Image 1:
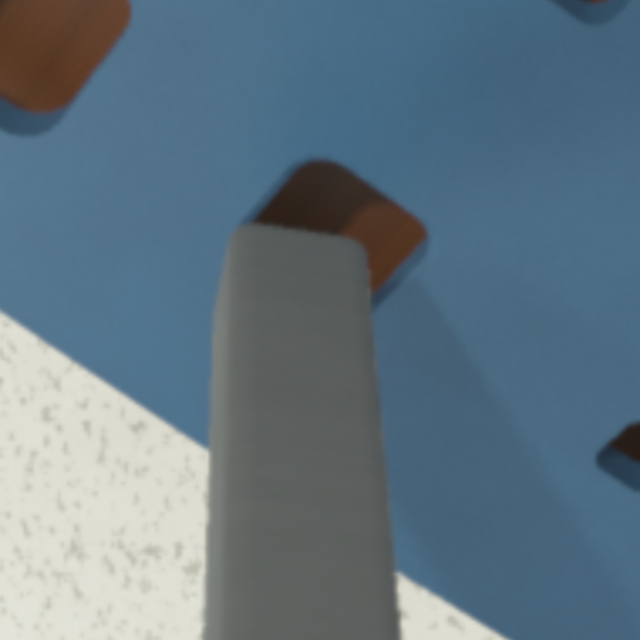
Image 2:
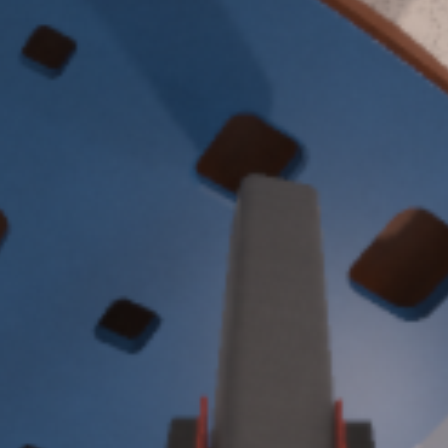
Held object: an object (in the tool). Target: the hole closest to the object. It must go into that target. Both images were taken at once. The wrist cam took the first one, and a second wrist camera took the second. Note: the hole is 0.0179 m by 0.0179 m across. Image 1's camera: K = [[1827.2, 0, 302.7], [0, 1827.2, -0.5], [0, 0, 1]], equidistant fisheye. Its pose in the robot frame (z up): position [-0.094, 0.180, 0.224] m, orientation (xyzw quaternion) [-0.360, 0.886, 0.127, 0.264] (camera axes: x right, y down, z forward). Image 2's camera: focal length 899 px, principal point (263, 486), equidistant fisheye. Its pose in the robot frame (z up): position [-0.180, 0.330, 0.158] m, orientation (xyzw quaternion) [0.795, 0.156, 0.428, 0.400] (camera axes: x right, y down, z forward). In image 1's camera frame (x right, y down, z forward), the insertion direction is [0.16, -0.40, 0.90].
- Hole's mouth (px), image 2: (249, 164)
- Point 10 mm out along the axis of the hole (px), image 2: (257, 185)
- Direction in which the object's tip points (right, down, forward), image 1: [-0.02, -0.41, 0.91]
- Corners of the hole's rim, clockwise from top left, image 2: (239, 107), (312, 152), (258, 218), (186, 177)
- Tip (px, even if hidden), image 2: (274, 211)

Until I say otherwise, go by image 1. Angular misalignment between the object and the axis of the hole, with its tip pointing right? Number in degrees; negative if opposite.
-10

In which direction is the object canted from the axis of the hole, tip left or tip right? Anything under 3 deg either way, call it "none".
Left
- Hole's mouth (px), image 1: (332, 248)
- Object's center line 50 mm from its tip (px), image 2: (272, 370)
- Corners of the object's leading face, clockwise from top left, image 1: (237, 223), (363, 242), (338, 344), (216, 327)
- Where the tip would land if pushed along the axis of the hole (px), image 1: (309, 218)

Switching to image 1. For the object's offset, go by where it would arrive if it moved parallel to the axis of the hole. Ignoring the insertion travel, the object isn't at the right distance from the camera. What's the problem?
It's too close to the camera.

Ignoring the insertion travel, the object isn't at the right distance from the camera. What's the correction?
Move it farther from the camera.
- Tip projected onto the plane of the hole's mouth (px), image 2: (262, 180)

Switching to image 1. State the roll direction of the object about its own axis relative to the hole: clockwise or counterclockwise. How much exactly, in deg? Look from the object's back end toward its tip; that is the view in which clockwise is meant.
Counterclockwise, 25 deg
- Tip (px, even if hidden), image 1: (289, 285)
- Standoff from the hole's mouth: 14.0 mm
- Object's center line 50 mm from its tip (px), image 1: (298, 612)

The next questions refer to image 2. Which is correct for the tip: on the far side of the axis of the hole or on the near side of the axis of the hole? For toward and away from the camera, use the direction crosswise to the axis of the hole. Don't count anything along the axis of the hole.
Far side
